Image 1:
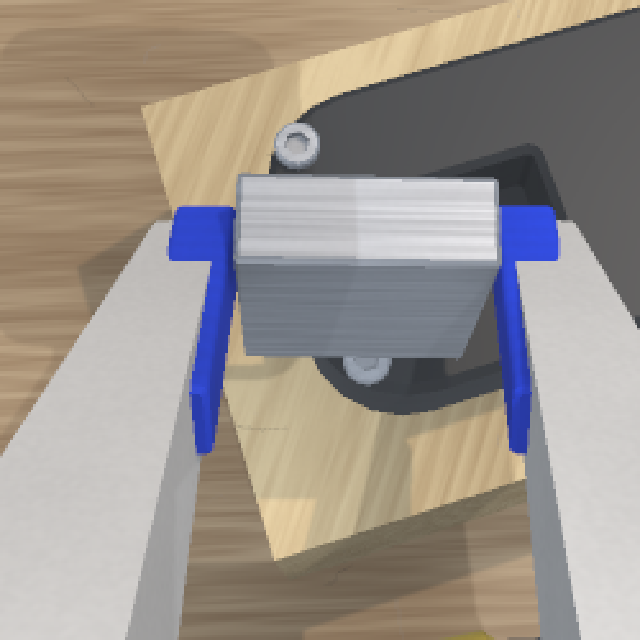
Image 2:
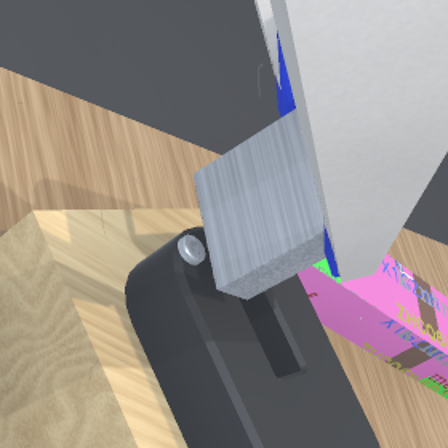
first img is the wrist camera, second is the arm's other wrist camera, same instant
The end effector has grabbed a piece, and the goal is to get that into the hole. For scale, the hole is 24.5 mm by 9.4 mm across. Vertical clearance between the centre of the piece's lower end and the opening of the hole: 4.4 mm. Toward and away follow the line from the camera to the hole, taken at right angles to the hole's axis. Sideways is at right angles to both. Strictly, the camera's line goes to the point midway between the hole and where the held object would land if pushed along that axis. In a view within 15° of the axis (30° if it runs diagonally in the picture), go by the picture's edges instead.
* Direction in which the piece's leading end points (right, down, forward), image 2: [-0.80, 0.39, 0.45]
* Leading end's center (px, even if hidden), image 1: (353, 321)
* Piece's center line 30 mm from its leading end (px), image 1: (367, 227)
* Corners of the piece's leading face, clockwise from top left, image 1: (251, 286), (455, 290), (457, 355), (249, 352)

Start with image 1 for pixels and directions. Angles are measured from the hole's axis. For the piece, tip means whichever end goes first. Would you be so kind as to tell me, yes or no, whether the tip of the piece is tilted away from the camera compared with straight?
No

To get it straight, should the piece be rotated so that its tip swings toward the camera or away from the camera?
Away from the camera
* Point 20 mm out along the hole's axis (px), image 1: (460, 157)
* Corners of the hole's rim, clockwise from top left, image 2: (223, 258), (251, 255), (305, 368), (279, 376)
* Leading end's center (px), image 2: (218, 237)
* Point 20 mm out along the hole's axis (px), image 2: (345, 265)
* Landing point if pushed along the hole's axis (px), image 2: (201, 249)

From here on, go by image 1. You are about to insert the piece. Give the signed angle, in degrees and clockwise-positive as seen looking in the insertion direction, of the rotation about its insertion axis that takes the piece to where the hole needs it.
-18°

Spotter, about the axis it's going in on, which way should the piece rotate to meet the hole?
Counterclockwise
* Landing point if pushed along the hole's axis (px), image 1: (353, 330)
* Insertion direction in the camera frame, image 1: [-0.02, 0.29, 0.96]
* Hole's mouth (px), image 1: (447, 215)

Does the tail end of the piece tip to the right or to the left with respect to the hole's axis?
Right
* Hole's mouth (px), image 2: (264, 314)

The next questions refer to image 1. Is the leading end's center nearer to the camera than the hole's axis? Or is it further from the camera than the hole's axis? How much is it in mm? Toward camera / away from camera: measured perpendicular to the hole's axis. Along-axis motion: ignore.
Nearer, 14.8 mm

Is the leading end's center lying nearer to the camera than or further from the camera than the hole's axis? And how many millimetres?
Nearer, 14.8 mm

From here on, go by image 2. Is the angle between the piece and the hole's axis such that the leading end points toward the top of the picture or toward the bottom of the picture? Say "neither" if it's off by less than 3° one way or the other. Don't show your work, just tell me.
Up

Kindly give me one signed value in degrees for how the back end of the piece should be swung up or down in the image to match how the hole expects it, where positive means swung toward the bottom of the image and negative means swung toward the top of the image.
-4°
